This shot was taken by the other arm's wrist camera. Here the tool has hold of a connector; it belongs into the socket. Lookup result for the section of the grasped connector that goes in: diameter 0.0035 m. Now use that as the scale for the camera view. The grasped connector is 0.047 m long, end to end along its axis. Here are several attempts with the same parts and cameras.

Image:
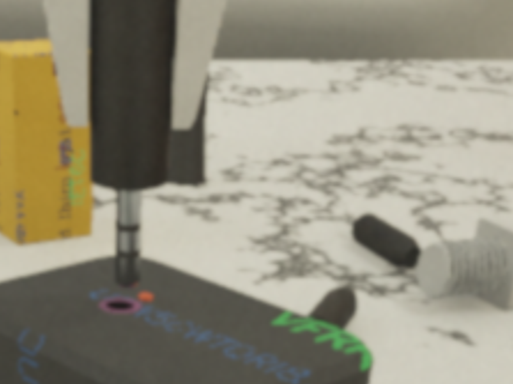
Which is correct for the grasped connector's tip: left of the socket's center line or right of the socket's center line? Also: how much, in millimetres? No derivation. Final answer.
Right, 0.9 mm
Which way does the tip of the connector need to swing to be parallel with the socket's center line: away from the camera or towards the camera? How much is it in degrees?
Towards, 3°
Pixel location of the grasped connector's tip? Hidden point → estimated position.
(127, 284)
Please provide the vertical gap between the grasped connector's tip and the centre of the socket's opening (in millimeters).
2.5 mm

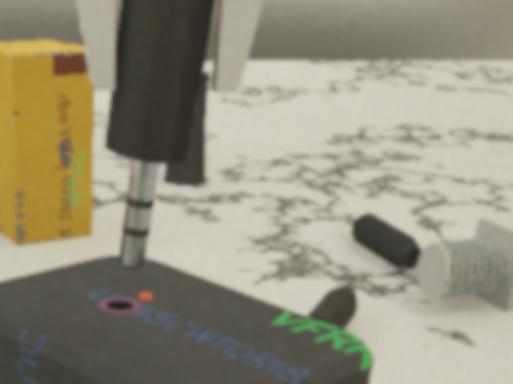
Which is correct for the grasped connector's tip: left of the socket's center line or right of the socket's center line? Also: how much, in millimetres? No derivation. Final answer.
Right, 1.3 mm
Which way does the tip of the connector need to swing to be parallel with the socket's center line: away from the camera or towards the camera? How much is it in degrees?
Towards, 2°
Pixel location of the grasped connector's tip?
(131, 265)
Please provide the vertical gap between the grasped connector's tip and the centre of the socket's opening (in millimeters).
8.1 mm

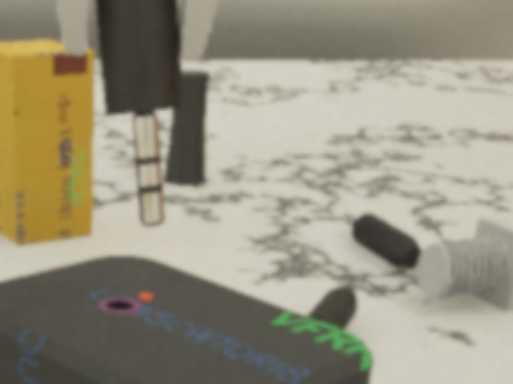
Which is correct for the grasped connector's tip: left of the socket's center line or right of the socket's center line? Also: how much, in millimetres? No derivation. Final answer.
Right, 4.1 mm
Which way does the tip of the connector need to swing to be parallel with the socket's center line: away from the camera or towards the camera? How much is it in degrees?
Away, 10°
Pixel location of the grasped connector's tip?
(152, 225)
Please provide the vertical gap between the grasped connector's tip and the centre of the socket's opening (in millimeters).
9.7 mm

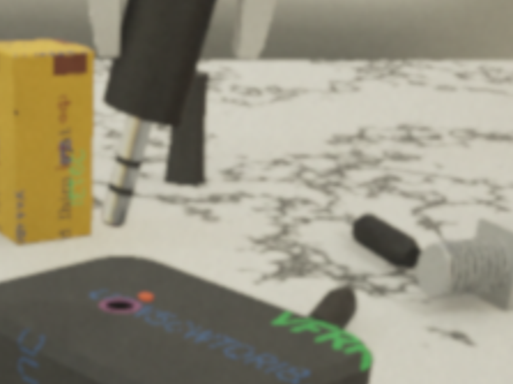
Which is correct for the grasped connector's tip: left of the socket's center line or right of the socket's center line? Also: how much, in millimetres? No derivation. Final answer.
Left, 1.4 mm
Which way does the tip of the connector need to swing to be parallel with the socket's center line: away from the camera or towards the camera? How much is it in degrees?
Away, 1°
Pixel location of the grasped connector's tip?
(111, 224)
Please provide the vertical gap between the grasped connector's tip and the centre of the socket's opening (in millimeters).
11.1 mm

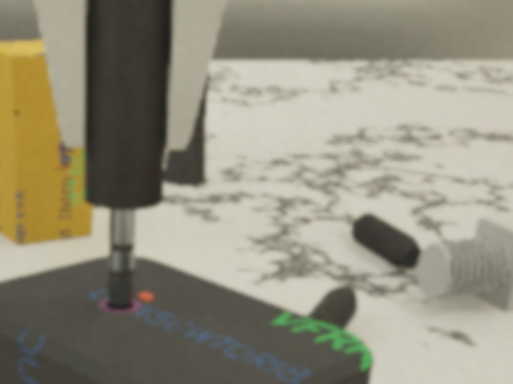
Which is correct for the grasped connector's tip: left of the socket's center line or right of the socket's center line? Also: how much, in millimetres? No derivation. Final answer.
0.0 mm
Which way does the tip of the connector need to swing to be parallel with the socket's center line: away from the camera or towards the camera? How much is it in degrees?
0°
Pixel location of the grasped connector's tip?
(120, 304)
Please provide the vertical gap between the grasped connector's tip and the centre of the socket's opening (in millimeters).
0.2 mm

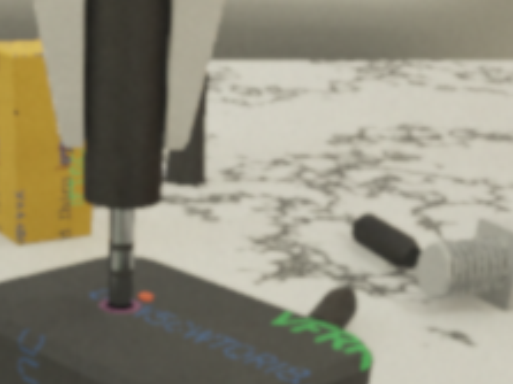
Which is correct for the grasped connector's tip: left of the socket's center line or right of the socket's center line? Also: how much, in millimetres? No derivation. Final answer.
0.0 mm
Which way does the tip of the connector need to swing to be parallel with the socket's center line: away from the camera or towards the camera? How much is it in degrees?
0°
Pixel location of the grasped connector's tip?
(120, 304)
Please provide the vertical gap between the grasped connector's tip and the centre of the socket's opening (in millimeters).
0.2 mm

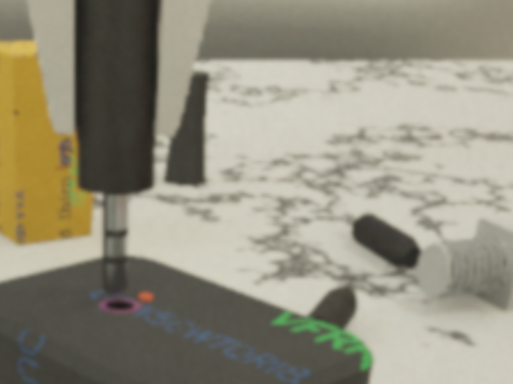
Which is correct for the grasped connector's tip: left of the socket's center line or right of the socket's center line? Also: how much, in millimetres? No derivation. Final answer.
Left, 0.8 mm
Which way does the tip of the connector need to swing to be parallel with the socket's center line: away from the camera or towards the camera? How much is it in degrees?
Away, 1°
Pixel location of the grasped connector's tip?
(114, 291)
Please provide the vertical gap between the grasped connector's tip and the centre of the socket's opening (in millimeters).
1.0 mm

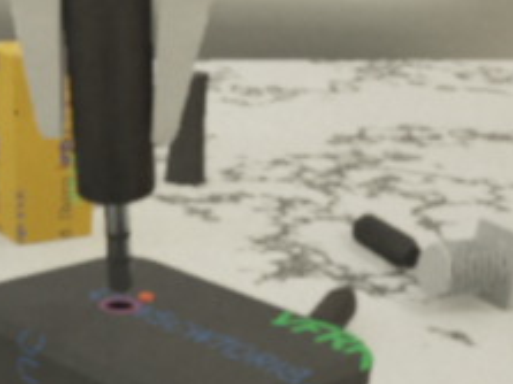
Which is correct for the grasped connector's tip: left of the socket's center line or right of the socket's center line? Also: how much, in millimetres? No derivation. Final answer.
0.0 mm
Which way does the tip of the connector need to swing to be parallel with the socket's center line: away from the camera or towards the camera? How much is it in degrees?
Towards, 10°
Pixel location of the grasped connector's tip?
(120, 288)
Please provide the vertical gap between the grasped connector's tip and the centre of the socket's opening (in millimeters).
2.3 mm
